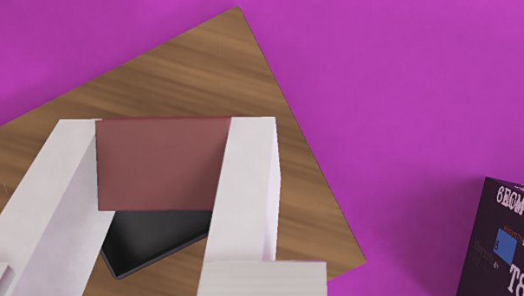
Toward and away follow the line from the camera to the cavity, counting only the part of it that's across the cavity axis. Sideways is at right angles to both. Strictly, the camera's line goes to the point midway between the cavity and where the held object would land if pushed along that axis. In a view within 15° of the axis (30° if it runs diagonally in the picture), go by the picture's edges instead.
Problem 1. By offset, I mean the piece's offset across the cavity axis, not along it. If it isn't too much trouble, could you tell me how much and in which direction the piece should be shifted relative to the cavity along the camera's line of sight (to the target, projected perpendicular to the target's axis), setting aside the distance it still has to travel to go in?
22 mm away from the camera
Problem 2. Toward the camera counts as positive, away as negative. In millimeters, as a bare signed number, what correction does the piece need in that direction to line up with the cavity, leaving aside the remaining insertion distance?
-22
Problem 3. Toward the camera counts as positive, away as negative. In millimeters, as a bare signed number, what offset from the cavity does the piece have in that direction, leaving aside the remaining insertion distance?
22
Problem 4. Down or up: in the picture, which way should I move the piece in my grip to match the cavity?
down
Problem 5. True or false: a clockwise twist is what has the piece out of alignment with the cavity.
True
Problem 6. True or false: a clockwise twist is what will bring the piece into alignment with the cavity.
False
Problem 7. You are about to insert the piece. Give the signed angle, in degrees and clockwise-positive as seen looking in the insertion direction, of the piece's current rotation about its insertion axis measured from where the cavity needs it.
+26°
